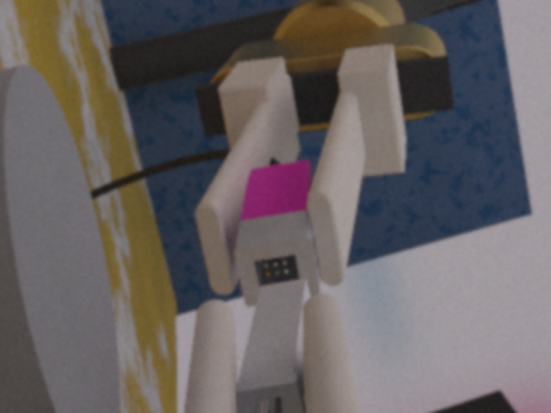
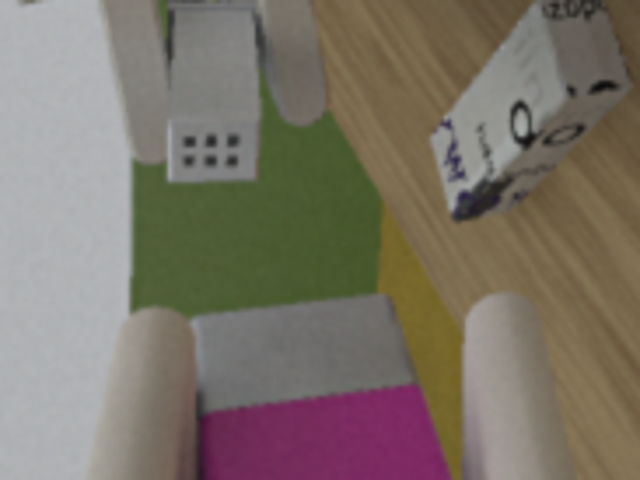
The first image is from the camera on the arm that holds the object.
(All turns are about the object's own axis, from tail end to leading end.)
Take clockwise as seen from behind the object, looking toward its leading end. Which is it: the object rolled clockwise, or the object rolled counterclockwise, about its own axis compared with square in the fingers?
counterclockwise

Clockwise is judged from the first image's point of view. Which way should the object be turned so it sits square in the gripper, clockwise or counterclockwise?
clockwise

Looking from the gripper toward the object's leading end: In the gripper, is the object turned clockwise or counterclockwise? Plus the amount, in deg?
counterclockwise, 12°

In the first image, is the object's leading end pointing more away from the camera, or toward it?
away
